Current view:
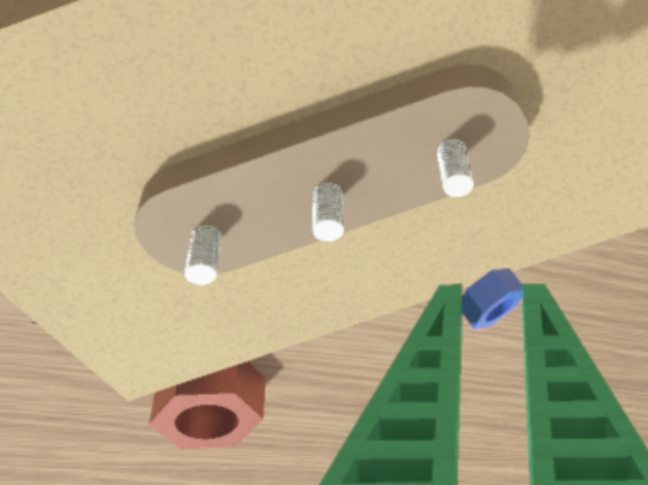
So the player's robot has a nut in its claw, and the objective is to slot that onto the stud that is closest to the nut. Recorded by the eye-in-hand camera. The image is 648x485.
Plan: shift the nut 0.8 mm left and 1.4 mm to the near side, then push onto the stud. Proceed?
Not yet. Swing the nut's back end 24° left and 20° to the near side, pivoting on its leading end. Then make that move, and guide it straight on.
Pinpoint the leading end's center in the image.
(483,286)
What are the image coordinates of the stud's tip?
(458,186)
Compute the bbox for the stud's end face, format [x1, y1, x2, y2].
[443, 174, 473, 197]
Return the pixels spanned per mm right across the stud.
5.2
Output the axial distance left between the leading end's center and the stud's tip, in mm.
24.4 mm
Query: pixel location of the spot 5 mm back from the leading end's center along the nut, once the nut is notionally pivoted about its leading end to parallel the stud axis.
(487,309)
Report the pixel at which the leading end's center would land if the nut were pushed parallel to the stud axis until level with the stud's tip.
(463,190)
